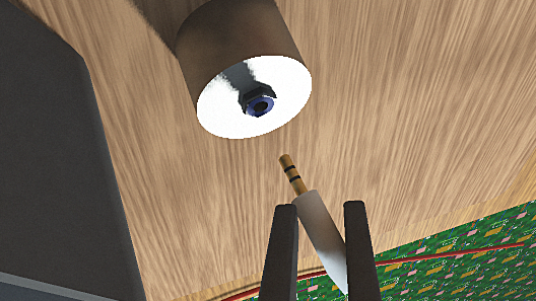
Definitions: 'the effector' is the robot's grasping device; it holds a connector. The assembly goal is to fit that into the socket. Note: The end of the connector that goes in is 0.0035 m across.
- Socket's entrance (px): (260, 106)
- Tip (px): (282, 156)
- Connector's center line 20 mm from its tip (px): (313, 214)
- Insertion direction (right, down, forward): [-0.35, -0.82, 0.45]
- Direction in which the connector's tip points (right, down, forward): [-0.46, -0.86, 0.22]
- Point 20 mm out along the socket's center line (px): (284, 164)
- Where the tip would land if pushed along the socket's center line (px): (276, 140)
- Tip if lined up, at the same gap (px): (267, 123)
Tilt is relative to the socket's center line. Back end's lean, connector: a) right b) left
a
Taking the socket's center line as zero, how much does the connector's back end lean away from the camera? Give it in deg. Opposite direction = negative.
14
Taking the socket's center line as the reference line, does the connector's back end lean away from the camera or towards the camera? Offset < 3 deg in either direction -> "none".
Away
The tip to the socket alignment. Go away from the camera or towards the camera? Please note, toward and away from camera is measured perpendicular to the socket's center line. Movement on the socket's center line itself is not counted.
Towards
